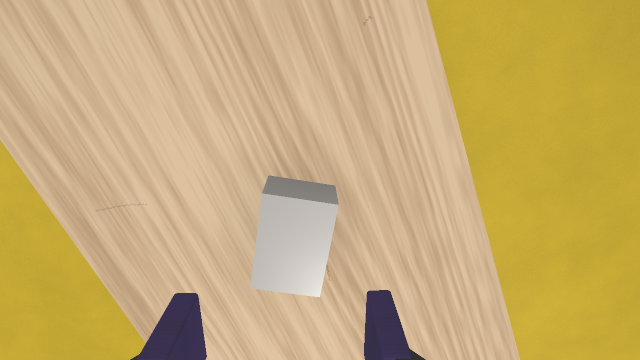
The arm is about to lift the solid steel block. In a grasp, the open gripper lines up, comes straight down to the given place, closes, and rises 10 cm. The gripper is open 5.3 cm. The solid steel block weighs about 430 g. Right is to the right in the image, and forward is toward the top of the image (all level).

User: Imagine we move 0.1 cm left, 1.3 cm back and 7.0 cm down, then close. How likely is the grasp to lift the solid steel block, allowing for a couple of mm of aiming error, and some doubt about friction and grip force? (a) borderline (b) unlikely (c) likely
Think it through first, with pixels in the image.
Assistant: Open fingertips: (243, 249) and (343, 248)
Their height above the table: 2.0 cm
Way in: clear.
The fingers overlap it by 0.7 cm from their tips.
Width at the pads: 4.1 cm
Once gripped, the pads press on it head-on.
Weight: about 430 g
Center of mass: (293, 235), 0.5 cm horizontally from the middle of where it's gripped
The pads can hold that.
Answer: c
